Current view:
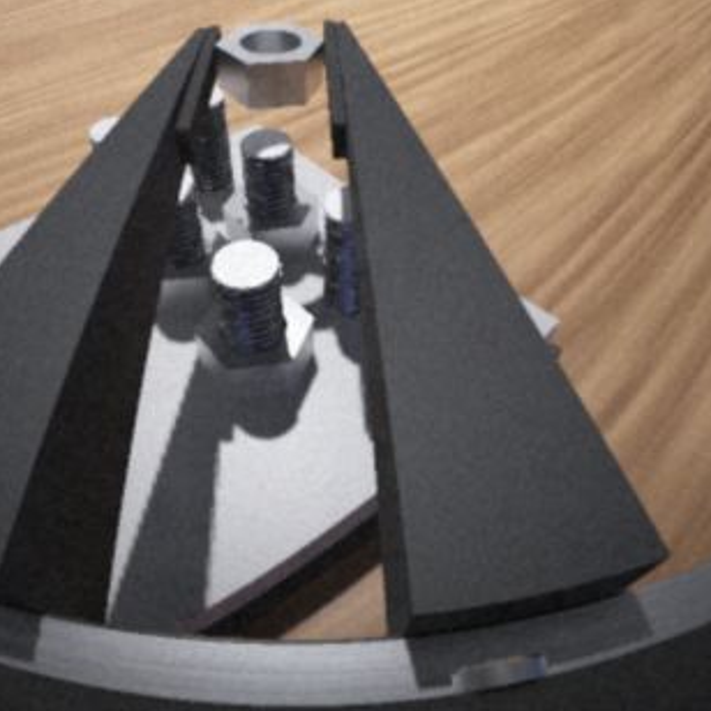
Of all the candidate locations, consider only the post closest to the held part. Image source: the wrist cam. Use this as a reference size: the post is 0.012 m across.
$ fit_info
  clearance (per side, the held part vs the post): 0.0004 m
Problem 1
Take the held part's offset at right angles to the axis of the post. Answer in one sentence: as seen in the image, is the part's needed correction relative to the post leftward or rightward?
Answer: Its needed correction is leftward.

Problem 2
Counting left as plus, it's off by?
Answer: -2 mm

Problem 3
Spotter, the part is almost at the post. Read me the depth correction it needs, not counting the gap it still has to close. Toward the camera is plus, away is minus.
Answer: +2 mm

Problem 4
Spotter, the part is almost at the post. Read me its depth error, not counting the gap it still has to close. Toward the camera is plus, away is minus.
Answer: -2 mm
